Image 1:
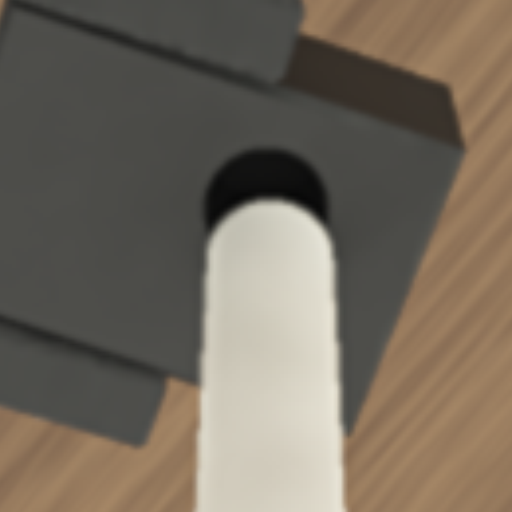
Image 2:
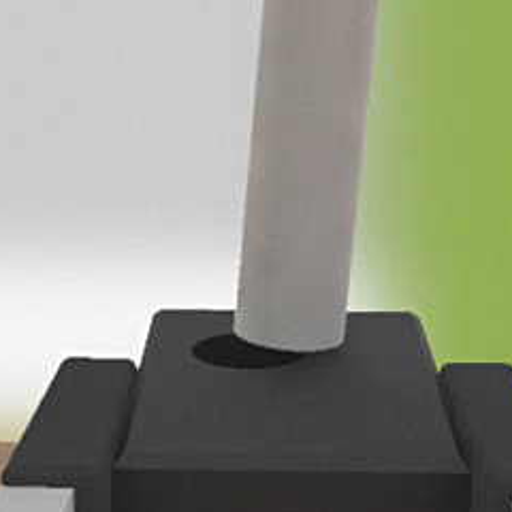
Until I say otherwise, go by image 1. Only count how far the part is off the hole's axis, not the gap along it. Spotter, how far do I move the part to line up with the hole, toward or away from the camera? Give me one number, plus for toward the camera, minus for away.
+3.8 mm

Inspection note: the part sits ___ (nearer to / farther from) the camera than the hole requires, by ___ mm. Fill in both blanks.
Farther from, 3.8 mm

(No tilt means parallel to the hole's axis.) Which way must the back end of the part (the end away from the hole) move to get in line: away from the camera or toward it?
Toward it

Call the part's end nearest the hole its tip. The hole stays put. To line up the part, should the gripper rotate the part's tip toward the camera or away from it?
Rotate the tip 4° away from the camera.
